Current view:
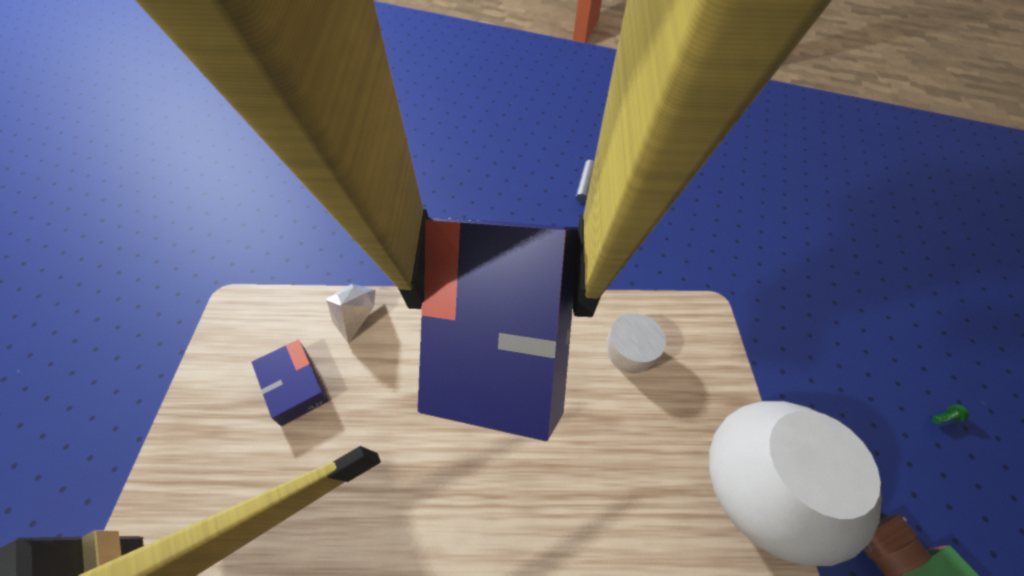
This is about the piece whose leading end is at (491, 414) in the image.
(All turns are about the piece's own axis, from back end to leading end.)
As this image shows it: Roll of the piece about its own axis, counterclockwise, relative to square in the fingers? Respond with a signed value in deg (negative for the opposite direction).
-17
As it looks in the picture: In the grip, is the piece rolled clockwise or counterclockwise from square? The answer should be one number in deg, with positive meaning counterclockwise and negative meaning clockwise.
-17
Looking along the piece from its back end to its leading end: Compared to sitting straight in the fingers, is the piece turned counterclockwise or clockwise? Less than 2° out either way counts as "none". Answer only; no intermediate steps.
clockwise
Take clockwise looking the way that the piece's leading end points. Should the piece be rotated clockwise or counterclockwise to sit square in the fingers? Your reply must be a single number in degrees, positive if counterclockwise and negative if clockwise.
17
